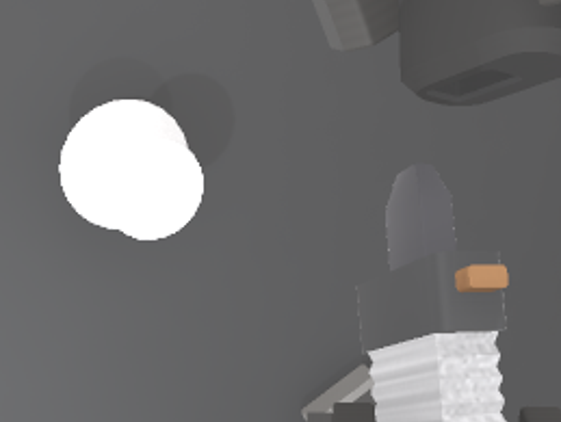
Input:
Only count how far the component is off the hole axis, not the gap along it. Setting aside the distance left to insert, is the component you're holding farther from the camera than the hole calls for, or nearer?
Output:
Farther
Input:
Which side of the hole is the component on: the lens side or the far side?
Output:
the far side
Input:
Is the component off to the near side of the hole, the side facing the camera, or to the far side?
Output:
far
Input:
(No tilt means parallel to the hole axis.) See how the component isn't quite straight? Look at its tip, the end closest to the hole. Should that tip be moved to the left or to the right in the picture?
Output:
Right
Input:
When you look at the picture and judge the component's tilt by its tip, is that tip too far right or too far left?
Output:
The tip is too far left.
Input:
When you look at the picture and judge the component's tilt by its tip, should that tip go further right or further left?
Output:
The tip should go further right.
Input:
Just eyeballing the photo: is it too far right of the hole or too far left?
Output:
It's too far left.
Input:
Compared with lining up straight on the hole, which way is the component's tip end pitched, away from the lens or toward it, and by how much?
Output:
Away from the lens, 2.3°
